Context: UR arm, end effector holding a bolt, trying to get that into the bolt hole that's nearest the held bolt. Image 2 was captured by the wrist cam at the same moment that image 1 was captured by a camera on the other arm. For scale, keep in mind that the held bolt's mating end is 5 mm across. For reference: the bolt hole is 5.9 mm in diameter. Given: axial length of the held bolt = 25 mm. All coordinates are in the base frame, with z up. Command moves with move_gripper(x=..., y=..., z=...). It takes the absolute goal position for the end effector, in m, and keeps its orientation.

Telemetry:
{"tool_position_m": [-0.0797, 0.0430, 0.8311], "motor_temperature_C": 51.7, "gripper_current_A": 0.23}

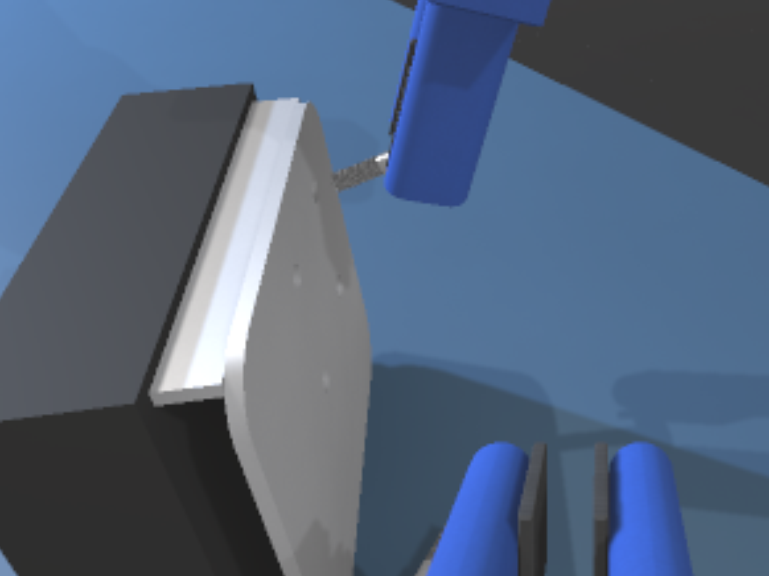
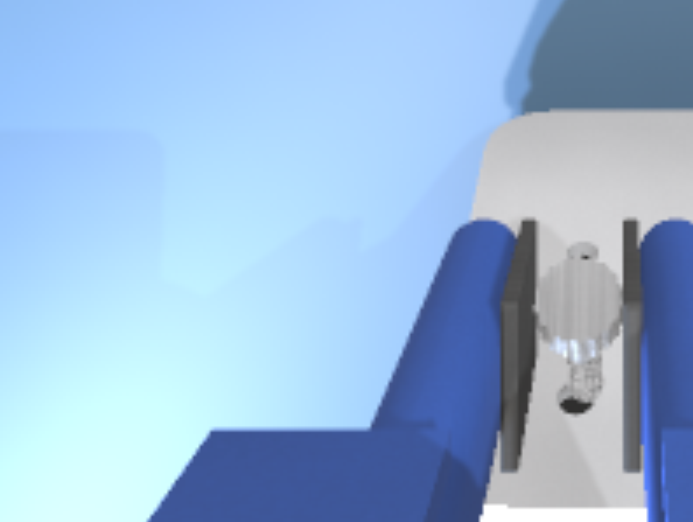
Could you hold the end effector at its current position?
move_gripper(x=-0.0797, y=0.0430, z=0.8311)
